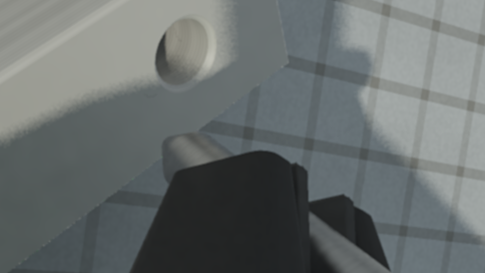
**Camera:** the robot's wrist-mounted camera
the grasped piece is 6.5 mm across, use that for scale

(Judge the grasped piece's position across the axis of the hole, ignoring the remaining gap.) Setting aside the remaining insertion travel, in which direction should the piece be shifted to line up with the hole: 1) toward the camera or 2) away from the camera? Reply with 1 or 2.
2
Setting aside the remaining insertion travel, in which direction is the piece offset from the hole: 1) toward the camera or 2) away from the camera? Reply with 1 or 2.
1
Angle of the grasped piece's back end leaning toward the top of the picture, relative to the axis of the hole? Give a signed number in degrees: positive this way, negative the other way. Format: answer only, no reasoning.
-5.7
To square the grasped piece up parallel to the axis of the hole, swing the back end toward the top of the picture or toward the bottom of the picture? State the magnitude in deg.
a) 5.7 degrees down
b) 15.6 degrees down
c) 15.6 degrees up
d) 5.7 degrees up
d
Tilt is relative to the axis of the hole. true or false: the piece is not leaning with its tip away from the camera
false
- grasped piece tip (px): (169, 144)
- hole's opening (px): (186, 54)
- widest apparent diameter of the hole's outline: 70 px
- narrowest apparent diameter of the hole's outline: 49 px
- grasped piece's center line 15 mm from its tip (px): (252, 210)
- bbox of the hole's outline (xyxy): [159, 20, 212, 87]
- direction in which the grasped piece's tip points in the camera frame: [-0.62, -0.49, 0.61]
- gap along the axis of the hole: 6 mm
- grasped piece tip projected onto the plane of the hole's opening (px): (132, 123)
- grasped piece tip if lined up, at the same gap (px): (224, 72)
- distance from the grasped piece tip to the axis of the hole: 10 mm
